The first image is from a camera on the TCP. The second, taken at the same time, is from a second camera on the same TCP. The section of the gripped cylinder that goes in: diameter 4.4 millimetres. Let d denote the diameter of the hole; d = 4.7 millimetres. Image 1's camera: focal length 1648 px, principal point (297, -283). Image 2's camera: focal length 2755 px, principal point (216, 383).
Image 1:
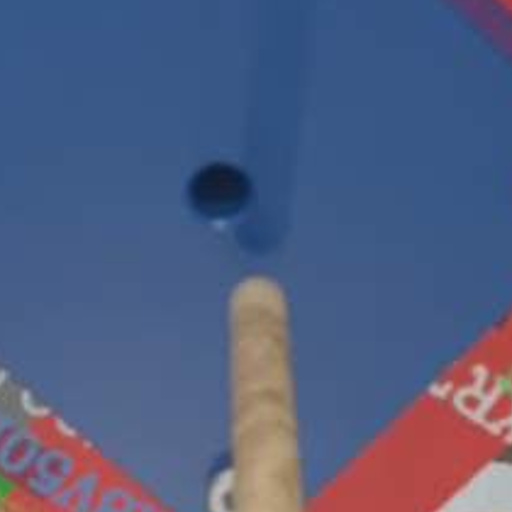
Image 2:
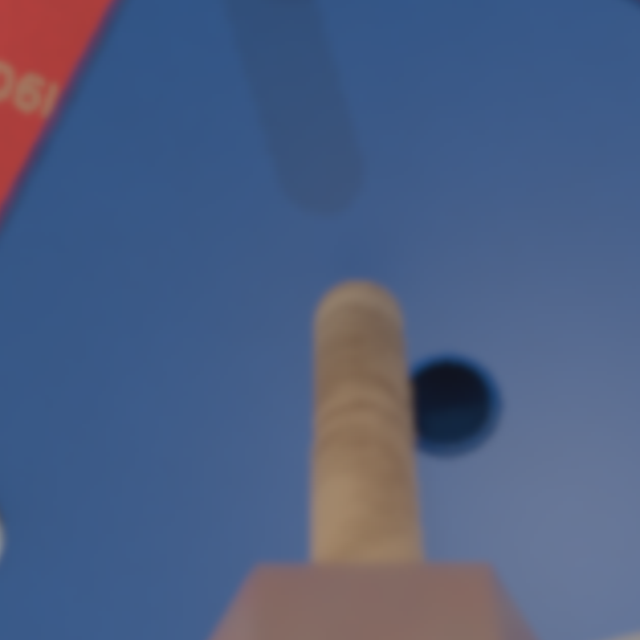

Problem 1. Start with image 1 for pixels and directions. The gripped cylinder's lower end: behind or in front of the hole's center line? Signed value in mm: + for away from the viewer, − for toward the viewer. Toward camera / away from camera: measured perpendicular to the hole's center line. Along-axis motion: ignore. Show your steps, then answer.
Image 1: tip at (257, 301), hole at (219, 195)
Image 2: tip at (358, 321), hole at (446, 406)
Let g be the gap along the axis, d the offset away from image 1's camera, and s the offset to the right in image 1
s ≈ 2.5 mm
In image 1 it looks 8.2 mm out along the axis: 0.43 g + 0.9 d - 0.02 s = 8.2
In image 2 it looks -4.6 mm out along the axis: 0.34 g - 0.92 d + 0.2 s = -4.6
Solving: g = 4.3 mm, d = 7.1 mm
Final answer: 7.1

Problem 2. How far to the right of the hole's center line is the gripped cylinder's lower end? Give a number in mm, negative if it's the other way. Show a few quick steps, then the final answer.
Tip at (257, 301), hole at (219, 195)
Gap along the axis ≈ 4.2 mm
Pushed straight in, it lands at (255, 274)
Its miss has a component of 30.9 px to the right
Scale that way ≈ 12.44 px/mm
Offset = 30.9 / 12.44 = 2.5 mm
Final answer: 2.5

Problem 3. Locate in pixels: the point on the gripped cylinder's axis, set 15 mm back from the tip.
(263, 413)

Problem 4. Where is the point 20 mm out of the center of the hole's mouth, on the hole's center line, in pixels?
(224, 327)

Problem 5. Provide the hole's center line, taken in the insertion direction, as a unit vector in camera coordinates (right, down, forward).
[-0.06, -0.17, 0.98]

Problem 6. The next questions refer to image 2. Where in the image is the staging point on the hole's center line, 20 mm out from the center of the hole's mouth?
(461, 555)

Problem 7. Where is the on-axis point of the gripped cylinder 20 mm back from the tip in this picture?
(363, 461)

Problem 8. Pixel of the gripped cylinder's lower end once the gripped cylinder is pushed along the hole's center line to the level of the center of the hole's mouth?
(358, 295)

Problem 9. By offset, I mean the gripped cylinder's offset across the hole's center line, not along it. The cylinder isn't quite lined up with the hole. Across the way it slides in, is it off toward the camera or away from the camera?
toward

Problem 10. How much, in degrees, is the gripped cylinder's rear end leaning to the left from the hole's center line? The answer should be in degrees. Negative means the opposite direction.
-1
